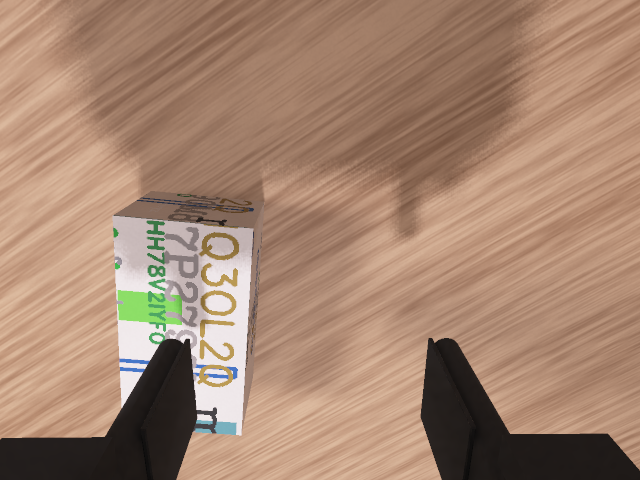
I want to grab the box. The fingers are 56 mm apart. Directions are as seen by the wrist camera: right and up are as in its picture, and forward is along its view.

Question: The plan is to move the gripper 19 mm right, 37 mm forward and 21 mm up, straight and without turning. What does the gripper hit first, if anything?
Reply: The box
